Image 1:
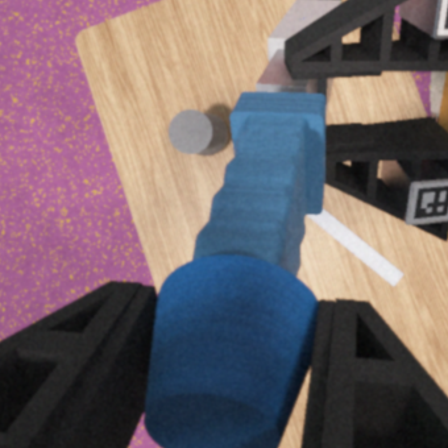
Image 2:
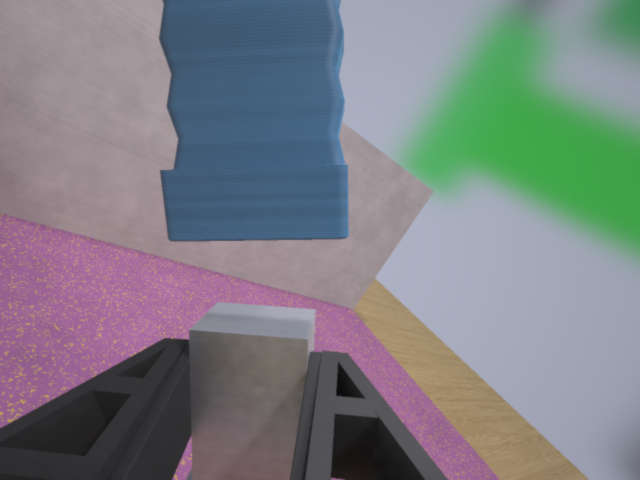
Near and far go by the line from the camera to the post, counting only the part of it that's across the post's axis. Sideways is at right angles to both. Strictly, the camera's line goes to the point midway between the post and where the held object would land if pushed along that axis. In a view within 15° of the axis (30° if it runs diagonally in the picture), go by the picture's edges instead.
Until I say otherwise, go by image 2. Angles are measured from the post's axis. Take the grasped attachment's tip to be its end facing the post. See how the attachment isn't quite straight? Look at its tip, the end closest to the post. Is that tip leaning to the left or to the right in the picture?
Right

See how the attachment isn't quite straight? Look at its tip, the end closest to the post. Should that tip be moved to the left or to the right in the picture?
Left

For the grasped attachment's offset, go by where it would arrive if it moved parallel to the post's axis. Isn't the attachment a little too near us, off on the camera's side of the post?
Yes

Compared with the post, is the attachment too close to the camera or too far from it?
Too close

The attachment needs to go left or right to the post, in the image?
Left
